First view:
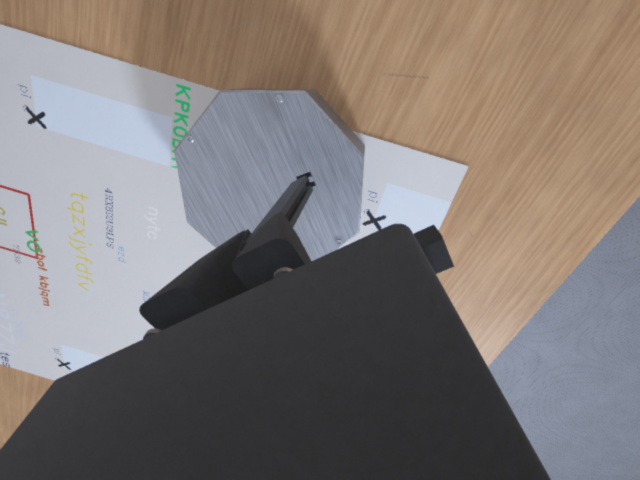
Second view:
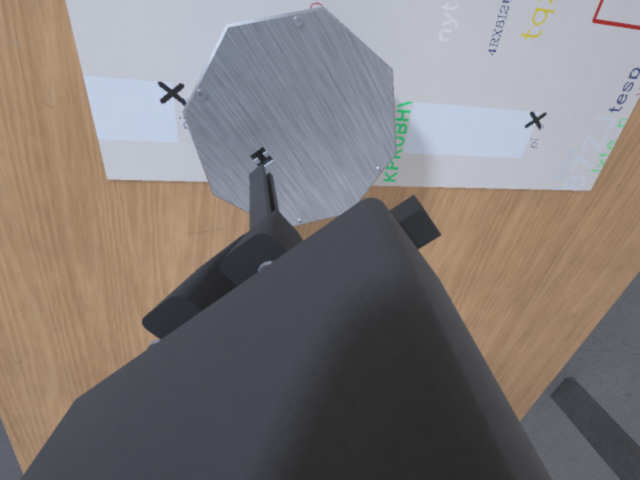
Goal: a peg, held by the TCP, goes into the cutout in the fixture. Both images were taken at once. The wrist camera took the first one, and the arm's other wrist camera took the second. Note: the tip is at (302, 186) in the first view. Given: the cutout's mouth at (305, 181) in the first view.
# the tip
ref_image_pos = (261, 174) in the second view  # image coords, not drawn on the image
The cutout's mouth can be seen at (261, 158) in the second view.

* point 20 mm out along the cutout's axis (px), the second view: (263, 169)
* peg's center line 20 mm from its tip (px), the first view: (294, 197)
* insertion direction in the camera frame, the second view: [-0.19, -0.51, 0.84]
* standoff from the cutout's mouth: 19 mm
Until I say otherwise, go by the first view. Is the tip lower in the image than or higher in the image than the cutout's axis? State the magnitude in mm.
3 mm higher
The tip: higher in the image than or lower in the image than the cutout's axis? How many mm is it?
3 mm higher
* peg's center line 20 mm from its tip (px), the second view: (262, 189)
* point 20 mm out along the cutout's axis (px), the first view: (299, 191)
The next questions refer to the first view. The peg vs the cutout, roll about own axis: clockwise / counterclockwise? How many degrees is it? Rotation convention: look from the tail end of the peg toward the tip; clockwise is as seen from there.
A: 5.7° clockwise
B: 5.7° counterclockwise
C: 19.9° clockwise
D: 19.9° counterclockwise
B
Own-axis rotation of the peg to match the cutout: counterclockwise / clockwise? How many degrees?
5.7° clockwise
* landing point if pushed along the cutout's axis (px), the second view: (260, 163)
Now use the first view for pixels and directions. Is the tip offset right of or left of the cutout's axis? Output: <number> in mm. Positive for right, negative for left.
2
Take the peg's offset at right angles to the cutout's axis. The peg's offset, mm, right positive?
2 mm
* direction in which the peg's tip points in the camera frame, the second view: [-0.19, -0.51, 0.84]
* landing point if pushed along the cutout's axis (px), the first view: (308, 176)
